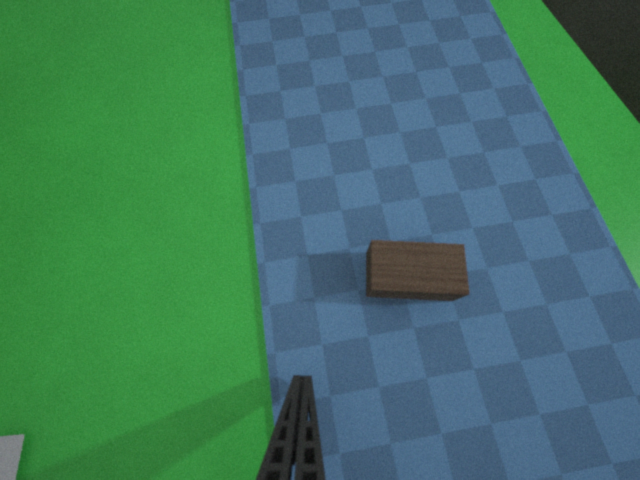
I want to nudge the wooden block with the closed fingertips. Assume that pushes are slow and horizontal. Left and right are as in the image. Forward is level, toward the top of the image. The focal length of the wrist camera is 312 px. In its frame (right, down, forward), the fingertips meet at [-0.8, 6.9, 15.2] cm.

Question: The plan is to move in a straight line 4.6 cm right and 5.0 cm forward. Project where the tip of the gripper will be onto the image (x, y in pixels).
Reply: [390, 279]

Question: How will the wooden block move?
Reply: It slides, and turns clockwise by about 20° (seen from above).

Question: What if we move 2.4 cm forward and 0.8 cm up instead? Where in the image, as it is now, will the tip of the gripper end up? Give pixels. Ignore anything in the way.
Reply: [302, 330]

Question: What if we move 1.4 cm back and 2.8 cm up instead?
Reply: [297, 427]

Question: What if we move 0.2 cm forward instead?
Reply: [302, 376]

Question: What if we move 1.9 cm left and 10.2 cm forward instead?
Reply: [273, 194]

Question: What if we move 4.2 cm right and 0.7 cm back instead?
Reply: [390, 398]

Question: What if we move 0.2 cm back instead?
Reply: [302, 385]
